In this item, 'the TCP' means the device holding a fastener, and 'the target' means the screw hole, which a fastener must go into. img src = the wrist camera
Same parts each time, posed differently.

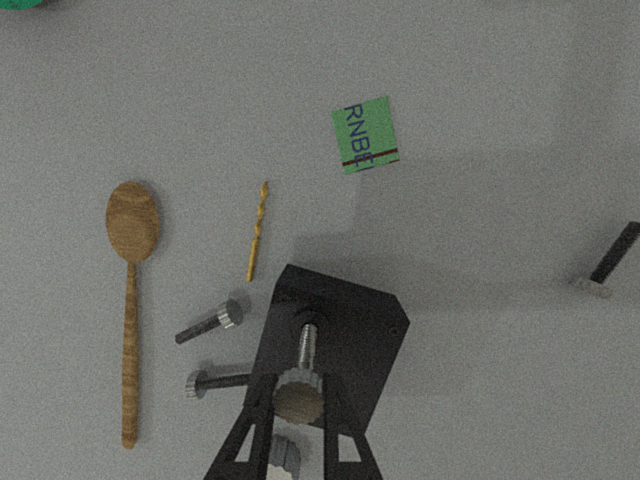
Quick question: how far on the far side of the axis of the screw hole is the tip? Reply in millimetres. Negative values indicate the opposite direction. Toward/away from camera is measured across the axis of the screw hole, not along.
-0.3
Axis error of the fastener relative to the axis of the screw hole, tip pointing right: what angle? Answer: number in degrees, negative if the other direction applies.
0
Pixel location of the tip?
(309, 330)
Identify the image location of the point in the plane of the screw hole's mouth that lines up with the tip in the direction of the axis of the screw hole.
(310, 329)

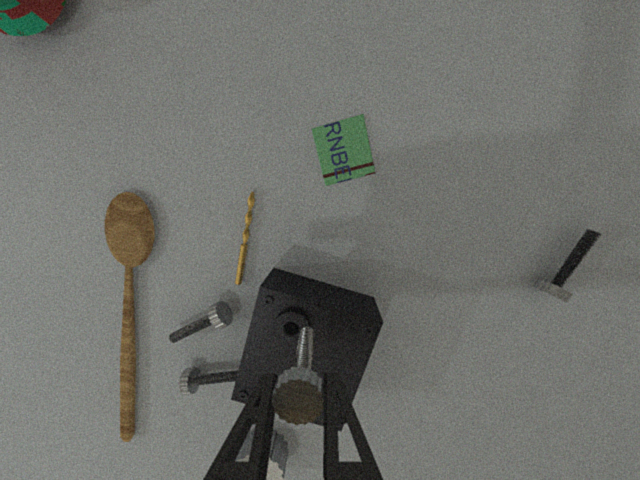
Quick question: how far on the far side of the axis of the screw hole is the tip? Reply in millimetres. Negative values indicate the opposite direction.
-5.9
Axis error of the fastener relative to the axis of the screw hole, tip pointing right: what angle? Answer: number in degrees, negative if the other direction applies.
-1
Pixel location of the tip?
(307, 333)
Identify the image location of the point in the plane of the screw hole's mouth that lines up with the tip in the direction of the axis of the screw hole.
(309, 321)
